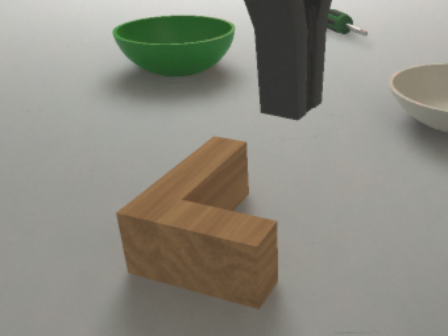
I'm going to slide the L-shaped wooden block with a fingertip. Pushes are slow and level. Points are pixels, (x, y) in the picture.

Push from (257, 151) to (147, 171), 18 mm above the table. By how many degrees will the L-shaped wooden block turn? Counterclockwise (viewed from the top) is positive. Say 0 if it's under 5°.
34
